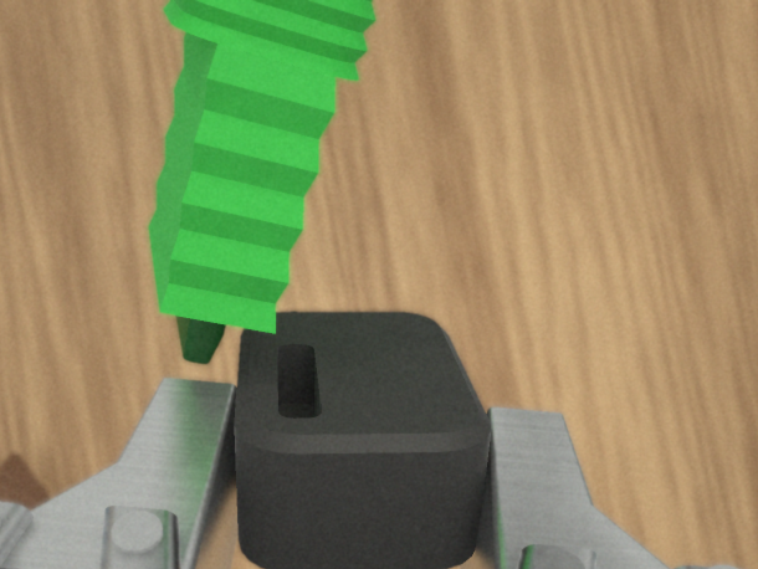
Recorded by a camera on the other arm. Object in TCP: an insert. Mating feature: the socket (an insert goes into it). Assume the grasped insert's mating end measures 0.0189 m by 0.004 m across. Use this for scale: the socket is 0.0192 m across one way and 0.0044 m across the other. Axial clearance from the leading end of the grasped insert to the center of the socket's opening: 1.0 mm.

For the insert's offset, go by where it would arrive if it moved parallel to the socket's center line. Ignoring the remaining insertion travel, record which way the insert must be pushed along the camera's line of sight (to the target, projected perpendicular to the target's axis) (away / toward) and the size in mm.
Toward, 10.0 mm

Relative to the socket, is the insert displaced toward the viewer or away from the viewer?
Away from the viewer

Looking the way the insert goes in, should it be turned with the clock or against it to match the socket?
With it

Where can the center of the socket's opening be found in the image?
(297, 378)

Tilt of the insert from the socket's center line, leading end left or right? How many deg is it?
Left, 15°

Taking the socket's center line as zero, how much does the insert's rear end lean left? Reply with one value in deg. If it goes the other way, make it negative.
-15

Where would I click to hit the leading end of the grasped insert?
(191, 337)

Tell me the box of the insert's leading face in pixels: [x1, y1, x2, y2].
[175, 312, 209, 364]

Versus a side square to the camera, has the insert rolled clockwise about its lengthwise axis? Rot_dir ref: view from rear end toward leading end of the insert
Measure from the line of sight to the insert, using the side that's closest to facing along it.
No

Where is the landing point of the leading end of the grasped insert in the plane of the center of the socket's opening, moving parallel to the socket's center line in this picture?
(192, 344)

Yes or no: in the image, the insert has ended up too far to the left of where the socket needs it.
Yes

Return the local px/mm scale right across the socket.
9.1

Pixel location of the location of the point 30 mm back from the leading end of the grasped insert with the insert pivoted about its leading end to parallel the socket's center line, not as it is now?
(175, 61)

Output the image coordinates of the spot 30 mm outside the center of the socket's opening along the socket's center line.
(298, 86)
